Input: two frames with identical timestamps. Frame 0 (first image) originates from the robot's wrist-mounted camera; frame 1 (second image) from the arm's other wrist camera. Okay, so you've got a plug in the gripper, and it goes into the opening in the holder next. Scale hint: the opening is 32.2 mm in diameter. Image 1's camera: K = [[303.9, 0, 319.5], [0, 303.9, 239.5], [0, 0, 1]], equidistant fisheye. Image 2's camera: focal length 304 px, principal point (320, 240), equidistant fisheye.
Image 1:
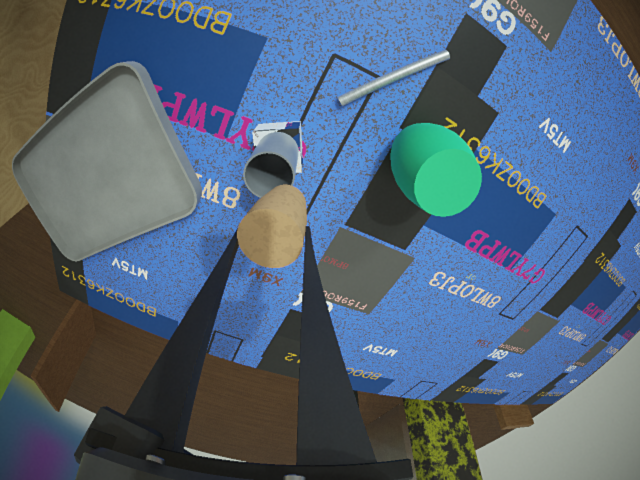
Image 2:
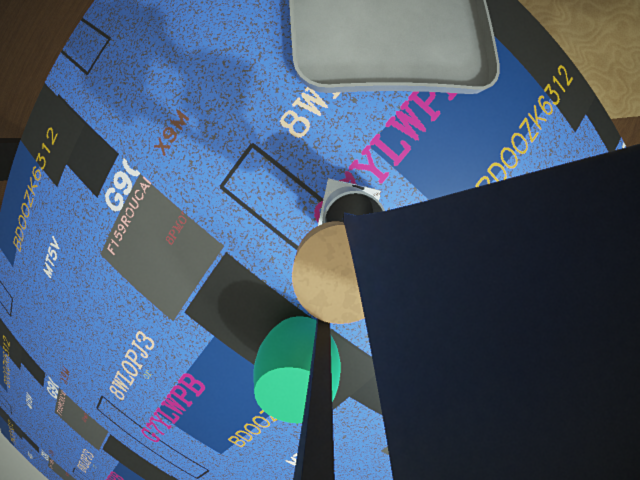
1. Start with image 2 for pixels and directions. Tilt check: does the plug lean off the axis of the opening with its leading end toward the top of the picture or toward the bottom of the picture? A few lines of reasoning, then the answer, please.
Leading end at (329, 250)
30 mm back along its center line: (337, 265)
If it were straight, that would be at (329, 271)
The difference has a component of 5.8 px toward the top of the picture
At about 2.55 px/mm, that's 5.8 / 2.55 = 2.3 mm
Its tail end leans asin(2.3 / 30) = 4° that way, so its leading end points toward the bottom of the picture
So: down
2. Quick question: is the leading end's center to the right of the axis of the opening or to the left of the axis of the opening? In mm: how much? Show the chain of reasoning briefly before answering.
Leading end at (329, 250), opening at (355, 223)
Gap along the axis ≈ 18.7 mm
Pushed straight in, it lands at (329, 241)
Its miss has a component of 25.8 px left
Scale that way ≈ 1.9 px/mm
Offset = 25.8 / 1.9 = 13.6 mm
So: left, 13.6 mm
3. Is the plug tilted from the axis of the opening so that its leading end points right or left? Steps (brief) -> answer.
Leading end at (329, 250)
30 mm back along its center line: (337, 265)
If it were straight, that would be at (329, 271)
The difference has a component of 8.2 px right
At about 2.69 px/mm, that's 8.2 / 2.69 = 3.0 mm
Its tail end leans asin(3.0 / 30) = 6° that way, so its leading end points left
So: left
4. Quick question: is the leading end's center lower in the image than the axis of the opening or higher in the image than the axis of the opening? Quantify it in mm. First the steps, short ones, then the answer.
Leading end at (329, 250), opening at (355, 223)
Gap along the axis ≈ 18.7 mm
Pushed straight in, it lands at (329, 241)
Its miss has a component of 18.2 px toward the bottom of the picture
Scale that way ≈ 1.87 px/mm
Offset = 18.2 / 1.87 = 9.7 mm
So: lower, 9.7 mm
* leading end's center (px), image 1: (286, 203)
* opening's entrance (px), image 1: (268, 176)
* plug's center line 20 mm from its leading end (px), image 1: (279, 217)
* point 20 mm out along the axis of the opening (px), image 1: (264, 188)
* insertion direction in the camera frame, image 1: [-0.01, -0.57, 0.82]
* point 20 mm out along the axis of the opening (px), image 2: (358, 231)
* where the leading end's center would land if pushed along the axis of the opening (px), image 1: (288, 190)
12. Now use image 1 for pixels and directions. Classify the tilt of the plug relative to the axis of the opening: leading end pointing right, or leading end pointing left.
right
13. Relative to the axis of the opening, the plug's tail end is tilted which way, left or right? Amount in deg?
left, 7°
